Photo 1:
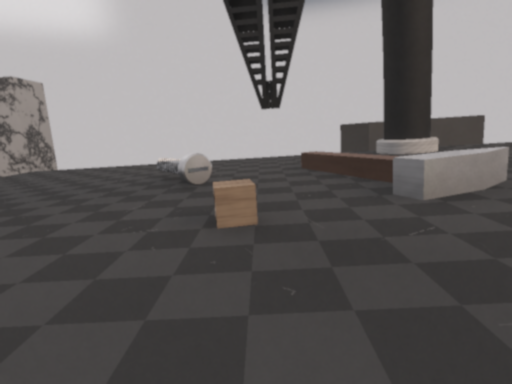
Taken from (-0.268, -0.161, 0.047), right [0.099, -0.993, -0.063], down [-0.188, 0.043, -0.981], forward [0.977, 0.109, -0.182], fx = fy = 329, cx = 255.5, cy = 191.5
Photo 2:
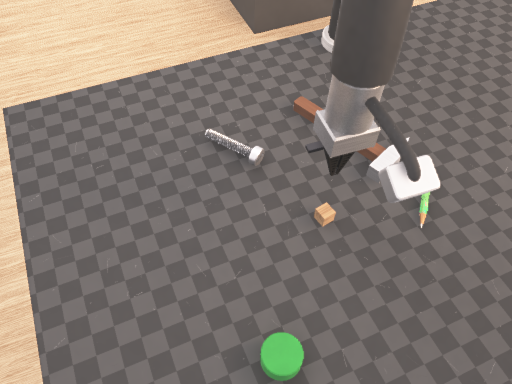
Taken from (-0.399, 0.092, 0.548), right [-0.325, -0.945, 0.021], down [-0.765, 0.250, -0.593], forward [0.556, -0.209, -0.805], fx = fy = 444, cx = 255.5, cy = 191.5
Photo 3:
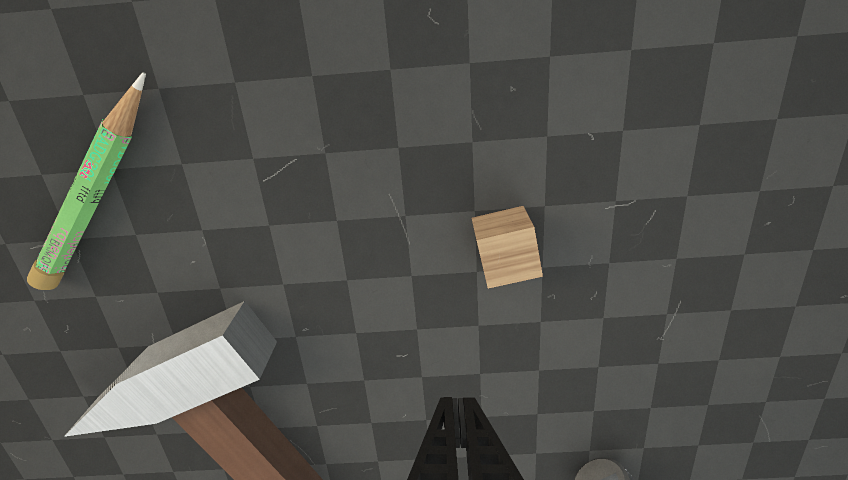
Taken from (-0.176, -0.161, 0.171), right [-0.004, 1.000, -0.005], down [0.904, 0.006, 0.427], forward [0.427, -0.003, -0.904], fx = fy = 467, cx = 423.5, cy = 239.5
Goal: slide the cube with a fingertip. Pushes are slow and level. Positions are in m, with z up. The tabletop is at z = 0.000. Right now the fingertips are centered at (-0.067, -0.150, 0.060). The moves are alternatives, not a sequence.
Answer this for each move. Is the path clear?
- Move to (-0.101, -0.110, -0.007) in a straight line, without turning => No.
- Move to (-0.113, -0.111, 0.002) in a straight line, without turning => No.
